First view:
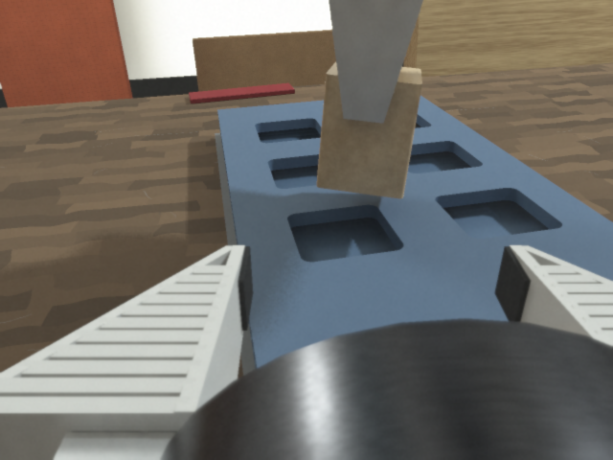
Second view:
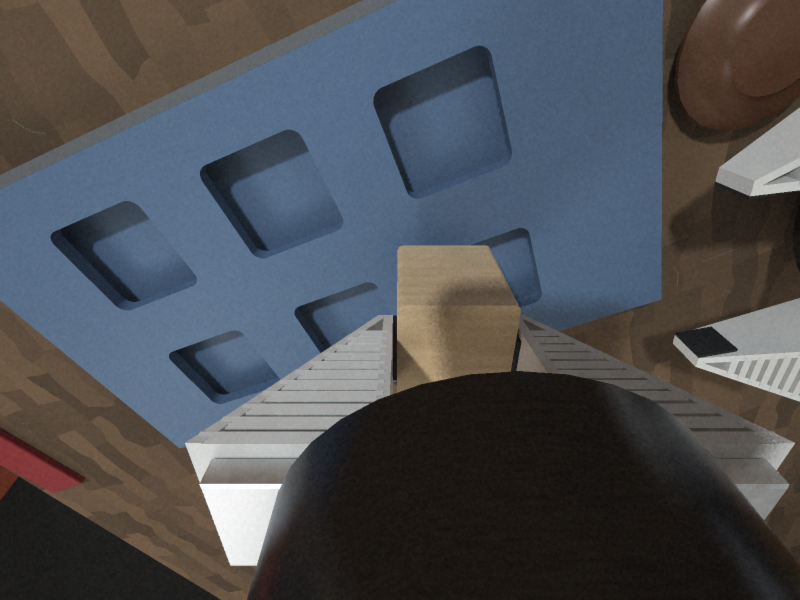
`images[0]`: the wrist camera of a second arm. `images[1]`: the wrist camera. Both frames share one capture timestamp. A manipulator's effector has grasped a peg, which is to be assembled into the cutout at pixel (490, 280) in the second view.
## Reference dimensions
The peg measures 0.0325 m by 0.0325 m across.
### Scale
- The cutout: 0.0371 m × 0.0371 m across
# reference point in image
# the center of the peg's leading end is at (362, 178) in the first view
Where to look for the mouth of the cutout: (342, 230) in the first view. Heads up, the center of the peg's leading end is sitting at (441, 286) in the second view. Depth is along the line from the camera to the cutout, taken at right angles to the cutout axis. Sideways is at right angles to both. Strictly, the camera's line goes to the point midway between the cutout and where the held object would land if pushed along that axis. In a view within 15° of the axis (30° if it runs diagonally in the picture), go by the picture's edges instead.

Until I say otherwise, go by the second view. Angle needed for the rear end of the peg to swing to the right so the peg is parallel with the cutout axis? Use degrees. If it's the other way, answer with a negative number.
1

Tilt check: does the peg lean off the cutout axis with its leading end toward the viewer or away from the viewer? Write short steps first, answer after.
If it were straight, the peg would be seen about 35° from end-on
It's seen about 28° from end-on
Its rear end leans 35 - 28 = 7° toward the viewer, so its leading end points away from the viewer
Answer: away

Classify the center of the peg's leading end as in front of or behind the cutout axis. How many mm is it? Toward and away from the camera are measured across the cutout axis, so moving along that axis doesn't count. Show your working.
The second view: leading end at (441, 286), cutout at (490, 280)
The first view: leading end at (362, 178), cutout at (342, 230)
Let g be the gap along the axis, d the offset away from the second view's camera, and s the offset to the right in the second view
s ≈ -18.3 mm
In the second view it looks -4.7 mm out along the axis: 0.59 g + 0.8 d + 0.07 s = -4.7
In the first view it looks 20.8 mm out along the axis: 0.87 g - 0.12 d - 0.47 s = 20.8
Solving: g = 12.2 mm, d = -13.3 mm
Answer: 13.3 mm in front

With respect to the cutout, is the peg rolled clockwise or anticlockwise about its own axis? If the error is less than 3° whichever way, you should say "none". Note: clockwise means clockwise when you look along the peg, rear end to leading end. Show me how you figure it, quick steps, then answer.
Across its leading end, its midline runs from (397, 286) to (486, 286)
Matched to the cutout, that would run from (400, 300) to (484, 272)
So it's rolled about 21° clockwise
Answer: clockwise

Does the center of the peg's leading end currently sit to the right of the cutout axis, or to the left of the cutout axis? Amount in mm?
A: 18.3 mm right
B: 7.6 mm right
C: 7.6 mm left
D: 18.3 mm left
D

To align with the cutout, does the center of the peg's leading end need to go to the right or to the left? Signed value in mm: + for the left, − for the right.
-18.3
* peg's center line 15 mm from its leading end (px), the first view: (367, 141)
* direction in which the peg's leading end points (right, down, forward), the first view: [-0.08, 0.89, 0.44]
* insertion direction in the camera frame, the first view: [0.04, 0.88, 0.48]
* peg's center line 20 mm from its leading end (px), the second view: (447, 315)
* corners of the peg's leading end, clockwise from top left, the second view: (397, 245), (491, 245), (481, 324), (397, 324)
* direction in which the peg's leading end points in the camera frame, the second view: [0.00, -0.49, 0.87]
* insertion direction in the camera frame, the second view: [-0.06, -0.58, 0.81]
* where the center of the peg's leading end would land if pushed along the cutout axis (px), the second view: (437, 269)
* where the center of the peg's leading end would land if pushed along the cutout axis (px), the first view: (362, 205)
